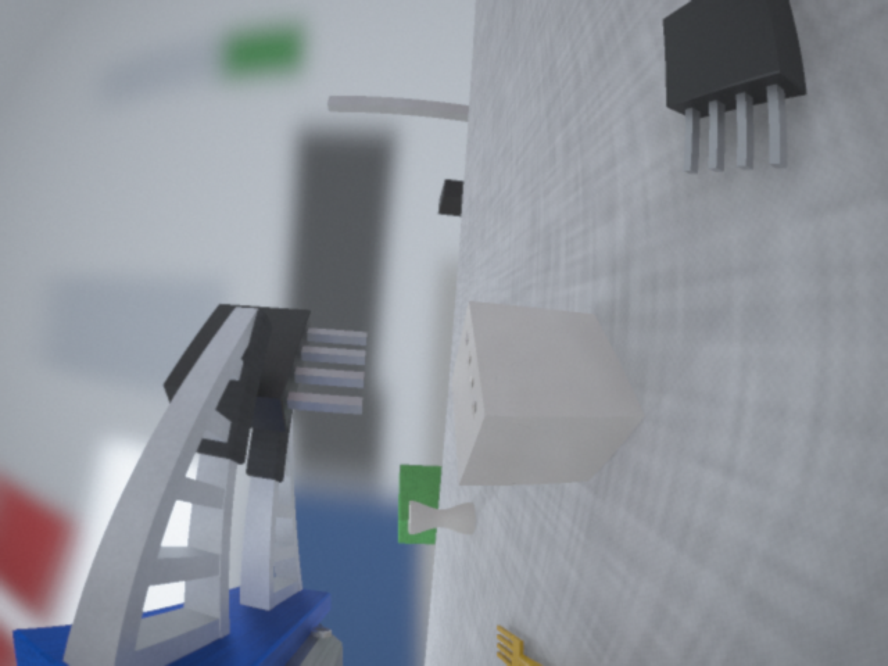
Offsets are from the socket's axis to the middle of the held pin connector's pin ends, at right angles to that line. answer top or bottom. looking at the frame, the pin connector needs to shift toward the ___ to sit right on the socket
top
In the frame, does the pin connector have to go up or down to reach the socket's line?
It has to go up in the frame.
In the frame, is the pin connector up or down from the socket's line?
It's down from the line in the frame.
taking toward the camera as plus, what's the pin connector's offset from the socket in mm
+13 mm
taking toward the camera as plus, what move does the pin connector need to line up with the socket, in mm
-13 mm
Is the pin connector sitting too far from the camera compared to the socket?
No
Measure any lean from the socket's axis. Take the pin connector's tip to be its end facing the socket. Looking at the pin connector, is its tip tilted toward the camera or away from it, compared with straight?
away
